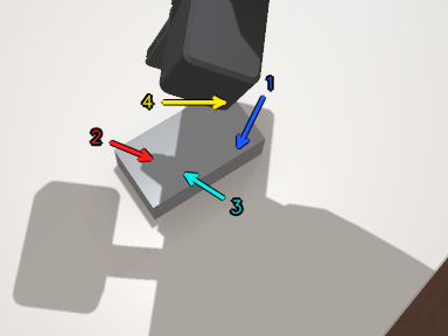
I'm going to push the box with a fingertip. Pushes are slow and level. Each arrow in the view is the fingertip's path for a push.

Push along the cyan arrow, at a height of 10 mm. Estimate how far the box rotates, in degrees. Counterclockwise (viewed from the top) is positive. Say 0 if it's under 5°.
-20
